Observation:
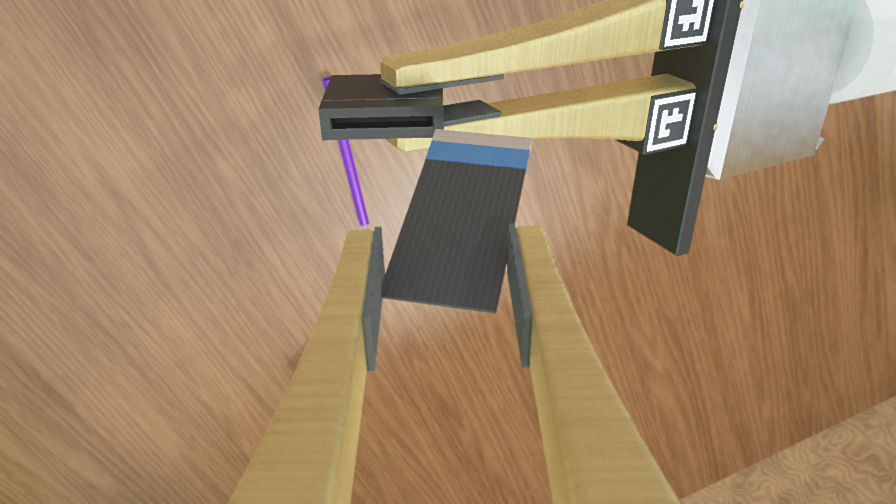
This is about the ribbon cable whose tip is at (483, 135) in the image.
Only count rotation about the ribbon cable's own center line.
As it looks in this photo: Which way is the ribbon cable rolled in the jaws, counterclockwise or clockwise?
Counterclockwise
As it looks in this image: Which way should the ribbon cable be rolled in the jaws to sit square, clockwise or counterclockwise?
Clockwise
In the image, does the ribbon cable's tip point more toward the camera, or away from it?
Away
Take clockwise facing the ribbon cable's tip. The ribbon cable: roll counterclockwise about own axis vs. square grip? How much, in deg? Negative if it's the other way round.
-2
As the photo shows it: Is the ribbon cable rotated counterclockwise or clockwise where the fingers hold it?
Counterclockwise
